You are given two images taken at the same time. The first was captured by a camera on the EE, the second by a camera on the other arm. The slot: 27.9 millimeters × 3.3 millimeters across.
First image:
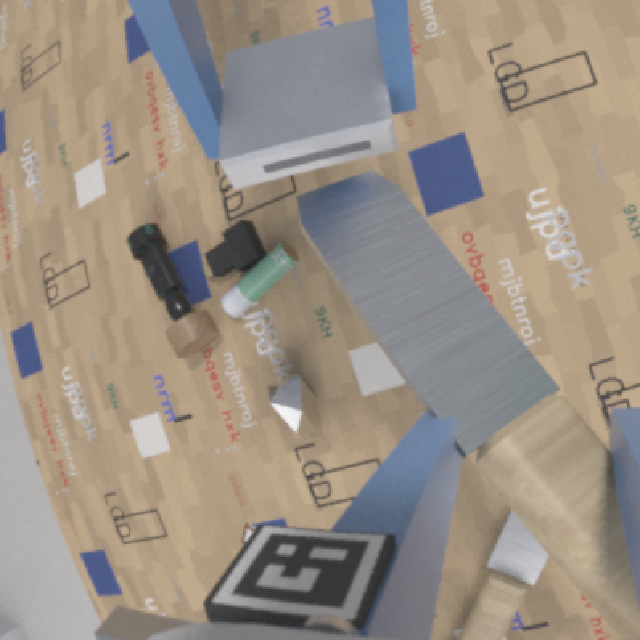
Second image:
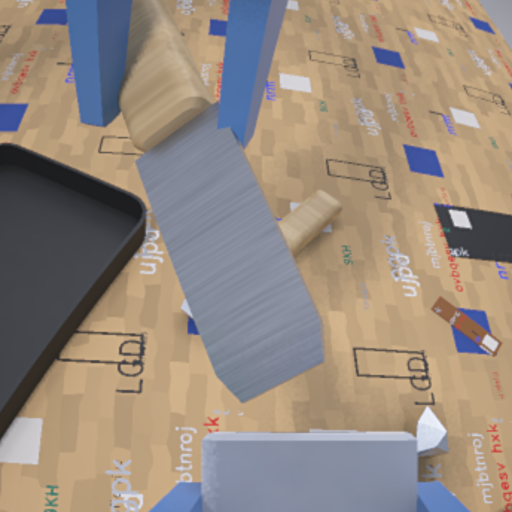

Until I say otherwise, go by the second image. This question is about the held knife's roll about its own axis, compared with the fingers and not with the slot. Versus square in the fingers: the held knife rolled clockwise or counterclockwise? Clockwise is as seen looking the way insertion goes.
Clockwise

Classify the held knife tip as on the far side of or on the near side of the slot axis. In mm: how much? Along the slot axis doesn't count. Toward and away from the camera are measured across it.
Near side, 0.6 mm

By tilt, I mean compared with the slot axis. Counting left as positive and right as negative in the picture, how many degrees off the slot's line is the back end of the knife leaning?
23°

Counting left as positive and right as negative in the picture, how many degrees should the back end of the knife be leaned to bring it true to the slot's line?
-23°

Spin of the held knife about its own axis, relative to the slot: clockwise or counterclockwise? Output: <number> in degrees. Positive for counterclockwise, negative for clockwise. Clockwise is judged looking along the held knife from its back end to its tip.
-22

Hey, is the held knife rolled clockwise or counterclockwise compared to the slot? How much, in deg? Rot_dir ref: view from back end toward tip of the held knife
Clockwise, 22°

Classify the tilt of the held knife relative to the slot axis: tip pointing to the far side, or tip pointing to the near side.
Near side

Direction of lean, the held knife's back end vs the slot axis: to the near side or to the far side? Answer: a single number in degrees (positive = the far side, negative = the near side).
8
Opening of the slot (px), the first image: [316, 156]
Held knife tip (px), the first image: [334, 184]
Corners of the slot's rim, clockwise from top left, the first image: [261, 165], [369, 139], [372, 148], [265, 173]
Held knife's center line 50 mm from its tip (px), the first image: [457, 349]
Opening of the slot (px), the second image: [301, 433]
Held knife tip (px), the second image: [282, 383]
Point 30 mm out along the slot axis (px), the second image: [301, 294]
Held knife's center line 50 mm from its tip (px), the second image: [201, 192]
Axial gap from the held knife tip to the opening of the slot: 10.6 mm
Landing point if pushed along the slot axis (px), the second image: [282, 433]
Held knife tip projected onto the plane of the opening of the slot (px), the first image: [331, 151]

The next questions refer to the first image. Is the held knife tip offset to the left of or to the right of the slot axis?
Right

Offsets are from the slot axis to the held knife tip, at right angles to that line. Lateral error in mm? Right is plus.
3.8 mm
